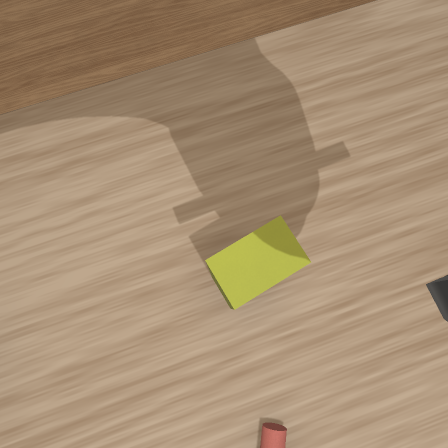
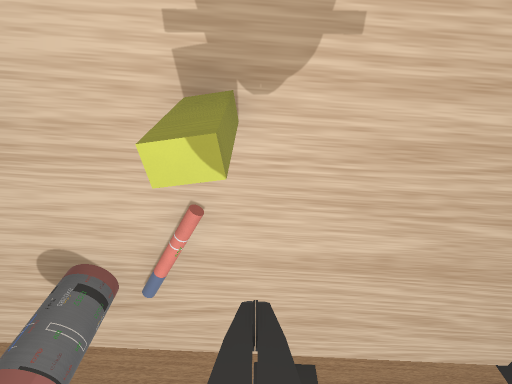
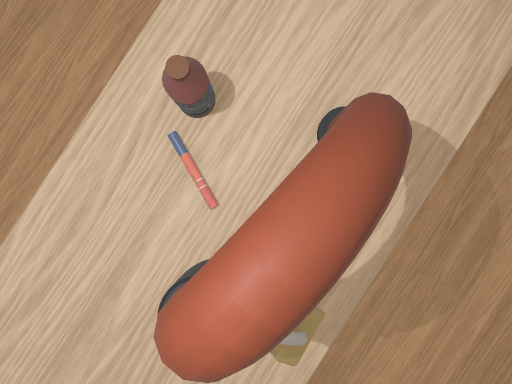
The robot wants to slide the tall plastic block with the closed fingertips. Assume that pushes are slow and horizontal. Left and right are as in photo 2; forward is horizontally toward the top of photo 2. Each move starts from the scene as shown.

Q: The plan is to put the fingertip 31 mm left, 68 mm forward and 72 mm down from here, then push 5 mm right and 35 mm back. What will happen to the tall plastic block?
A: It starts to tip over.

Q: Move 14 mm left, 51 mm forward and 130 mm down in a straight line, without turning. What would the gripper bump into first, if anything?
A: The tall plastic block
